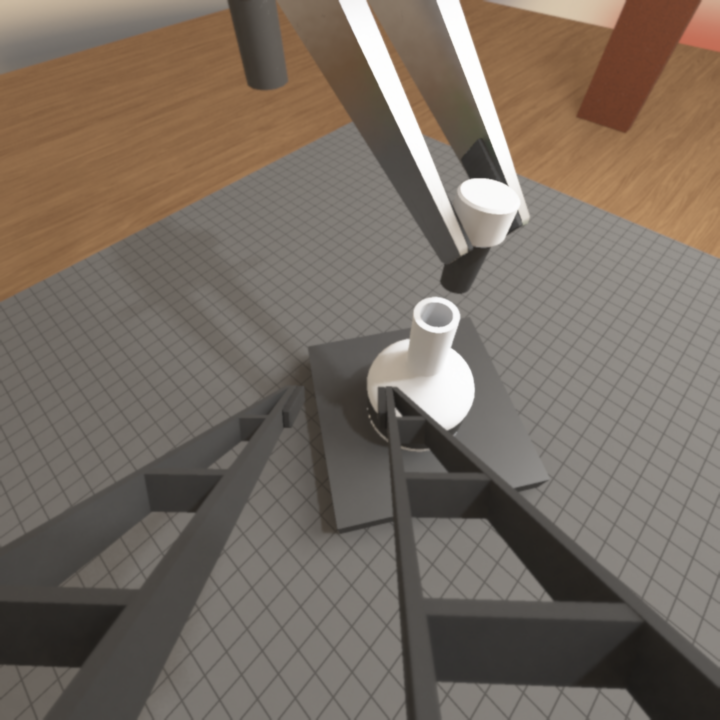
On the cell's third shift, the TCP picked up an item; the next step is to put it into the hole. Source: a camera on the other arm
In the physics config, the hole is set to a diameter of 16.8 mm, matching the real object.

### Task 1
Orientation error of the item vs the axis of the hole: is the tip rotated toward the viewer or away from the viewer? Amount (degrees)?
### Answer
toward, 5 degrees
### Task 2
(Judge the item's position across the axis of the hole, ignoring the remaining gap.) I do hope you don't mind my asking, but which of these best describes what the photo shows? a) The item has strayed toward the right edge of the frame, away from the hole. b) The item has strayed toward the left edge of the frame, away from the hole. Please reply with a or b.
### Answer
a
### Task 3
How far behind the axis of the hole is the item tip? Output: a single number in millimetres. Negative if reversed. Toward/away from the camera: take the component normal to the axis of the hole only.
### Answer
2
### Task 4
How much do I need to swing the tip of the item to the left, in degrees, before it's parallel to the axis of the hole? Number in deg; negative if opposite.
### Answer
-4
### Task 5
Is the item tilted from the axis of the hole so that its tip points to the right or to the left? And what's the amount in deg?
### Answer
left, 4 degrees
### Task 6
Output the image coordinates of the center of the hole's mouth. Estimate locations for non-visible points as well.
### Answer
(436, 314)
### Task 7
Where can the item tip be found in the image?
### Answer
(455, 283)
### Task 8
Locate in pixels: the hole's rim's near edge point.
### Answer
(433, 327)
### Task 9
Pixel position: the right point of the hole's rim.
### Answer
(453, 318)
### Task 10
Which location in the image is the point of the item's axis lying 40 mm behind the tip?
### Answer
(487, 198)
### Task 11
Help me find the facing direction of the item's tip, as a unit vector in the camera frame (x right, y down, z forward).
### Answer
[-0.08, 0.60, 0.80]
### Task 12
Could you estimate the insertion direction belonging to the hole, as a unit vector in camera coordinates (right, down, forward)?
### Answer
[0.02, 0.55, 0.84]
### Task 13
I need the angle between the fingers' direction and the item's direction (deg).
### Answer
58 degrees
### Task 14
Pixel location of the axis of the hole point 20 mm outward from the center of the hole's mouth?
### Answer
(443, 285)
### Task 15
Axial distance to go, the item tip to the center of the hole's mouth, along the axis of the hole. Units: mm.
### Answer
21 mm
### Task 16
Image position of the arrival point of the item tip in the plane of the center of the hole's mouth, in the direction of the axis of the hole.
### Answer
(446, 314)
